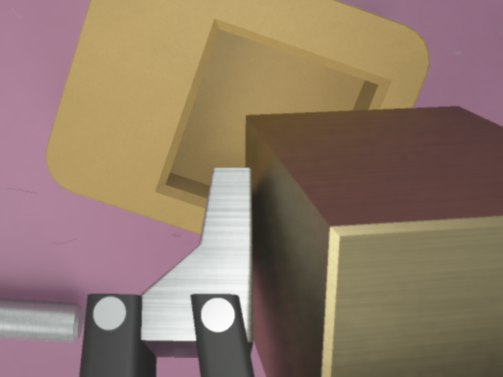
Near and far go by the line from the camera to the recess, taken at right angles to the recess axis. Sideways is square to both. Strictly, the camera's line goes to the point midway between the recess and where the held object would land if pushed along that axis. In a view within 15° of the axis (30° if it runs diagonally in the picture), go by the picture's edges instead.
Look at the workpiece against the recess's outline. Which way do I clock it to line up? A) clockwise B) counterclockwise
A
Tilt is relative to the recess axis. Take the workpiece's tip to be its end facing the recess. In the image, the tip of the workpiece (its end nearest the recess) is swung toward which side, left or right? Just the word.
left
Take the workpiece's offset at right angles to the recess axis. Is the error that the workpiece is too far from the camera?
Yes
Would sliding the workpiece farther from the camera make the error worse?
Yes
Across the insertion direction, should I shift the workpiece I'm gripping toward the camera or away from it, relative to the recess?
I should shift it toward the camera.
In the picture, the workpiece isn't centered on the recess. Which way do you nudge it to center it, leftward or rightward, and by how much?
Leftward, 5.5 mm
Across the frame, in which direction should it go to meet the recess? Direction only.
left
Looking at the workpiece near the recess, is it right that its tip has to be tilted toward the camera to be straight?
No
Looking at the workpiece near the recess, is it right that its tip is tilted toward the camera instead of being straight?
Yes
